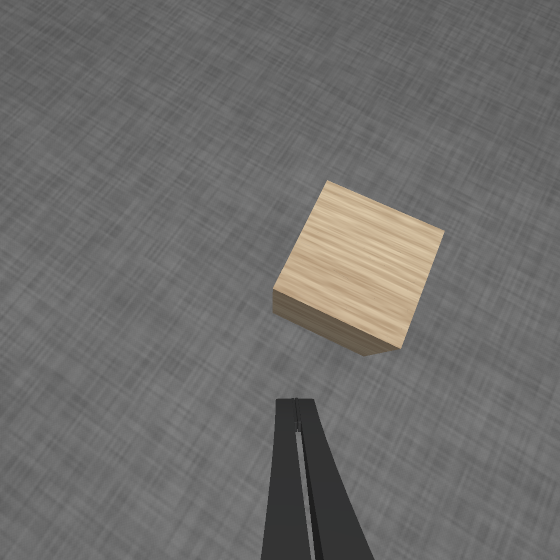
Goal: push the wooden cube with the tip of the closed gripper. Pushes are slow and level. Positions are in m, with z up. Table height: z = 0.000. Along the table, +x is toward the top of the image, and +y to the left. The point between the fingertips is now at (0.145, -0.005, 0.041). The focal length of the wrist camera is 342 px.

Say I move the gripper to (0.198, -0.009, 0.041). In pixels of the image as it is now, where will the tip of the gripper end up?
(302, 278)

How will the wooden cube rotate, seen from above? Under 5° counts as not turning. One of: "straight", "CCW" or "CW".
CW
